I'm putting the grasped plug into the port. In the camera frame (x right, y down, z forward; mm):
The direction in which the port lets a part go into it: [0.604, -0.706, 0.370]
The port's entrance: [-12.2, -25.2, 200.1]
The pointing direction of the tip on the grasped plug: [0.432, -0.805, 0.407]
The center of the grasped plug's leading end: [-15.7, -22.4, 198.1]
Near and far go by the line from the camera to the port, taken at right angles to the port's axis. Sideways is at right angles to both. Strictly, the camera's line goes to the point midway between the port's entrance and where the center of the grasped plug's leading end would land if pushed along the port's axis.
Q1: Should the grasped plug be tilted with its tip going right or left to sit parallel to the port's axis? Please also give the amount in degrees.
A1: 11° right

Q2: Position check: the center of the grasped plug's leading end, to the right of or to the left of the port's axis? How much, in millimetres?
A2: 1 mm left

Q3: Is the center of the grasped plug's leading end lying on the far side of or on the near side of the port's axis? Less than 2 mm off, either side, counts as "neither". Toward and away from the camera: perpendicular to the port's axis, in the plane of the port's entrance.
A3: neither
